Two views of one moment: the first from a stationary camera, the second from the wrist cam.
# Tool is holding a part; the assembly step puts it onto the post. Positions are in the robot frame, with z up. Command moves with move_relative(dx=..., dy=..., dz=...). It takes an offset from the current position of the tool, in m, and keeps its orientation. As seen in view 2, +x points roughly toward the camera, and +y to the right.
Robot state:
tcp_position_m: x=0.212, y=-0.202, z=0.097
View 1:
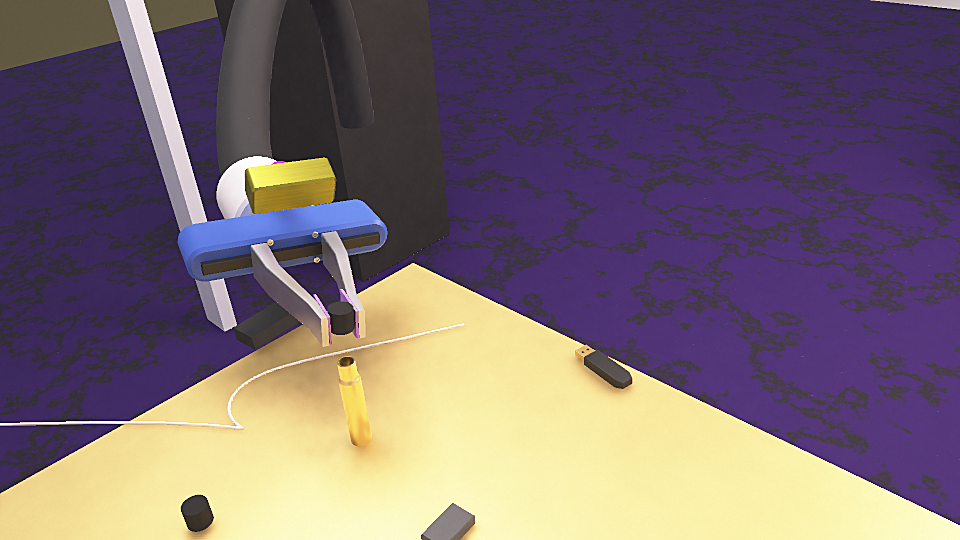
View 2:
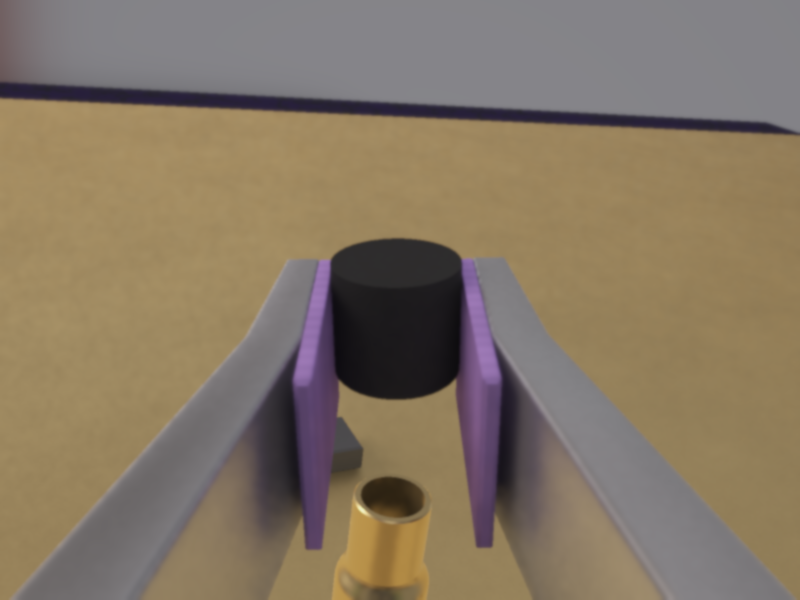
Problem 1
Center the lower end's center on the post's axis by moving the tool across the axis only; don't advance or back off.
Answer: move_relative(dx=-0.004, dy=0.002, dz=0.000)
